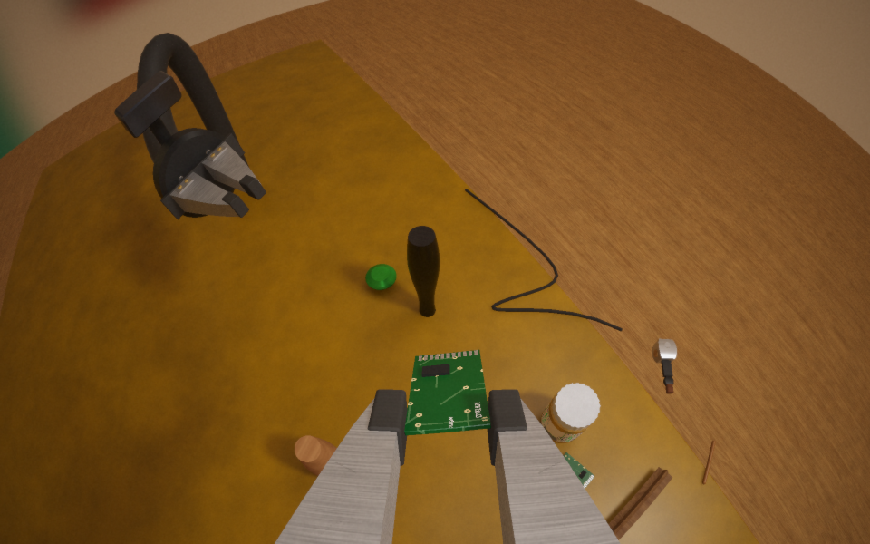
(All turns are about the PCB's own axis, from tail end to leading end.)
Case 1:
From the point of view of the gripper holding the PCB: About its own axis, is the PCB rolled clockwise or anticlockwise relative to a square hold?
Anticlockwise
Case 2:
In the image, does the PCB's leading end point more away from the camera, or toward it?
Away
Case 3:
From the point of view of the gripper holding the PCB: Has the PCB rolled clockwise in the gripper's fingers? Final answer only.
No
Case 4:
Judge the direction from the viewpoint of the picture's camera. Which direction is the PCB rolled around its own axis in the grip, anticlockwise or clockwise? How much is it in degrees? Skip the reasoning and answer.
Anticlockwise, 6.6°
